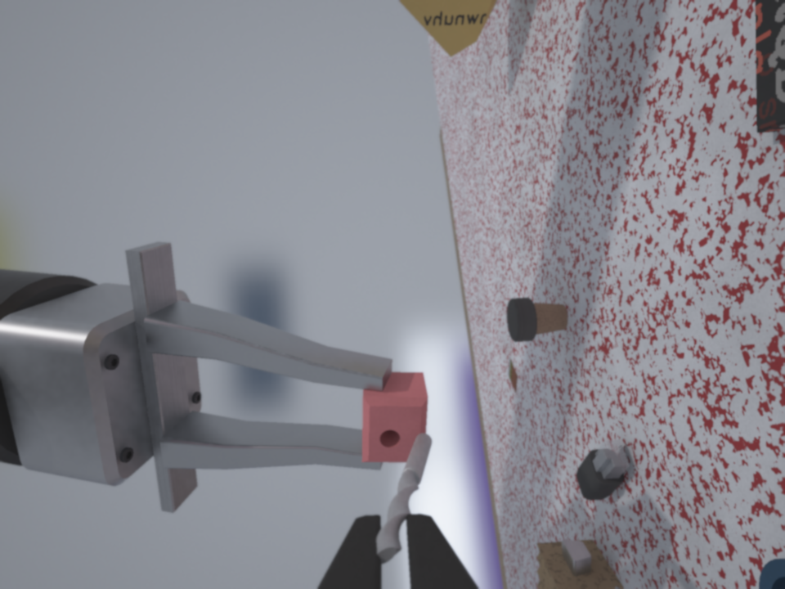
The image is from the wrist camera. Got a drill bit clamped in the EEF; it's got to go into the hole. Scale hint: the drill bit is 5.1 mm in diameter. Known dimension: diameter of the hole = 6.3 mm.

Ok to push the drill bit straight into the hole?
Not yet. Swing the drill bit's tail end 11 deg to the right and 15 deg further from the camera, pivoting on its leading end. Move the drill bit 10 mm to the left and 1 mm nearer to the camera. Then slide it straight in.
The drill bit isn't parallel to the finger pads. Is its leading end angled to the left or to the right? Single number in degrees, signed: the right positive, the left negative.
12
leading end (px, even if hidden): (424, 440)
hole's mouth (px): (390, 438)
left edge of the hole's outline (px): (379, 439)
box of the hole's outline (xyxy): [379, 429, 400, 447]
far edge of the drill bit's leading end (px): (424, 447)
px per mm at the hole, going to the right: 3.3
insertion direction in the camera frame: [-0.02, -0.30, 0.95]
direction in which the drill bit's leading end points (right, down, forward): [0.19, -0.05, 0.98]
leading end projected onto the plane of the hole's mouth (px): (423, 438)
